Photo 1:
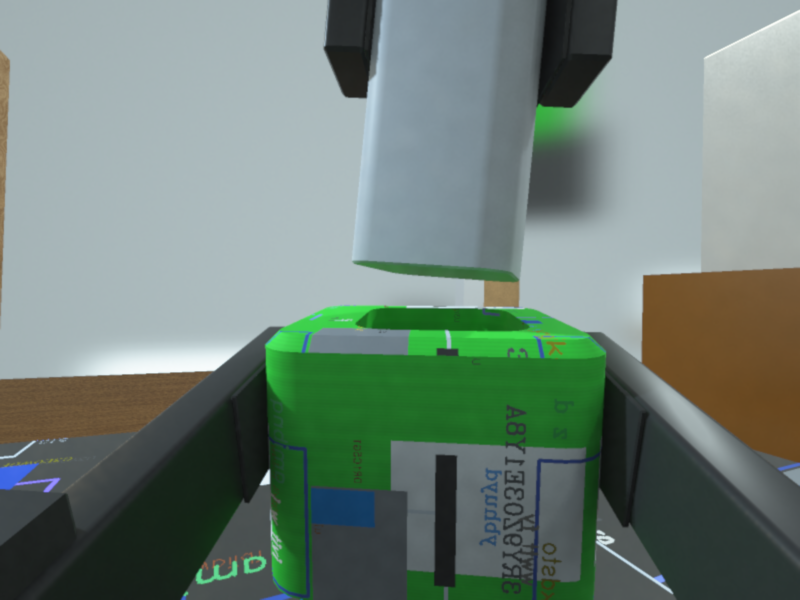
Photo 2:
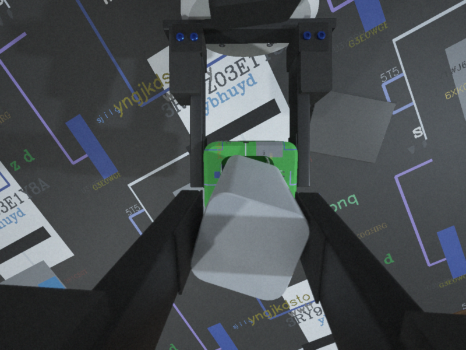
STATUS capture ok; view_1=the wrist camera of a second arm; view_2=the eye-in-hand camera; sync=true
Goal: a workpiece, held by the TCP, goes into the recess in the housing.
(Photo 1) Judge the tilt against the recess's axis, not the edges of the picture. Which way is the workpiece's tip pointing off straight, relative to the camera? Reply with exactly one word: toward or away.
toward
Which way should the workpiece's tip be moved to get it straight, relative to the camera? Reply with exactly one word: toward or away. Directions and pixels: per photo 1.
away
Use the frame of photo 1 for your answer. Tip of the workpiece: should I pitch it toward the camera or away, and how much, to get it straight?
Away, 5.6°
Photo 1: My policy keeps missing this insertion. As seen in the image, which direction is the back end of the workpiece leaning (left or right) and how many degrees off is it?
Right, 4.8 degrees
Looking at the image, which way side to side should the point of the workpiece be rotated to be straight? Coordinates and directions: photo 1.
Right
